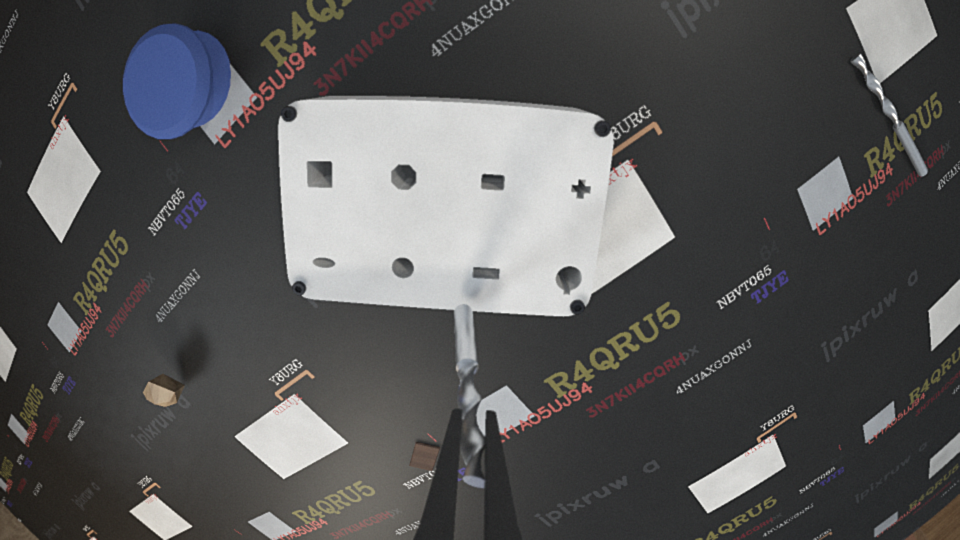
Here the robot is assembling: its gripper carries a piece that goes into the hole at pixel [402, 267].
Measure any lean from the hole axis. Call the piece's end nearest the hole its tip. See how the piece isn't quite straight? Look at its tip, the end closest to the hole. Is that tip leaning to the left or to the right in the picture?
Left
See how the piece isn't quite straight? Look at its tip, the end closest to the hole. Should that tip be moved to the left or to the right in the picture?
Right
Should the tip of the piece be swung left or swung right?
It should be swung right.
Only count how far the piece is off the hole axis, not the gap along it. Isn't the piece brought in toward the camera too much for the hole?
No
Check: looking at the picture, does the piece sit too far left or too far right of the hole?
Too far right
